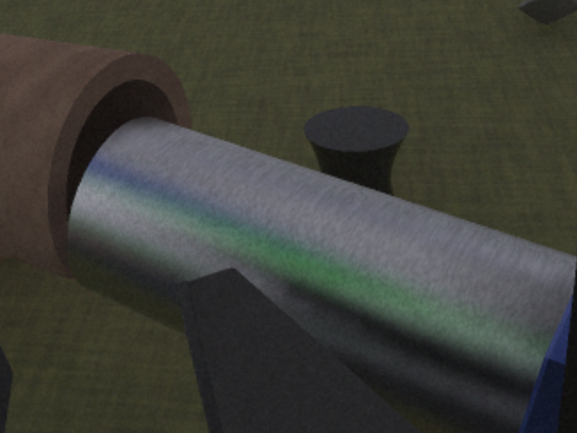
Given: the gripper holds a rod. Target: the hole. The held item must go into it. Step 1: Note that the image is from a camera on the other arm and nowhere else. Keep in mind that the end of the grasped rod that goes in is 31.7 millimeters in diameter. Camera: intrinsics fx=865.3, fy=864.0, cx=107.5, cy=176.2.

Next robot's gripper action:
Swing the rod's rear end 6 degrees up in the image and 5 degrees toward the camera, pivoting on its leading end. Move the rod 6 mm up in the image and 2 mm away from the camera. Then push it straight in.

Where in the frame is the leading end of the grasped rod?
(124, 204)

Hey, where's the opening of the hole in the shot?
(127, 172)

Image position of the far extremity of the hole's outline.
(174, 186)

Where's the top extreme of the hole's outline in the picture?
(150, 82)

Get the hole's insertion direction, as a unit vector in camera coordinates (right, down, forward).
[-0.78, -0.20, 0.59]

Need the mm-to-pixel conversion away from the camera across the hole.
3.3

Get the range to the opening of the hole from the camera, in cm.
15.2 cm

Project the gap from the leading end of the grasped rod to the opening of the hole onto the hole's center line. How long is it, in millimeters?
2 mm

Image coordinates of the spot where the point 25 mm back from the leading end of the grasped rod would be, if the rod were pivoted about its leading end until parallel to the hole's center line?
(252, 239)

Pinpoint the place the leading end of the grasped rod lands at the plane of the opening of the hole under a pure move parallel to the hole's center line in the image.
(114, 201)
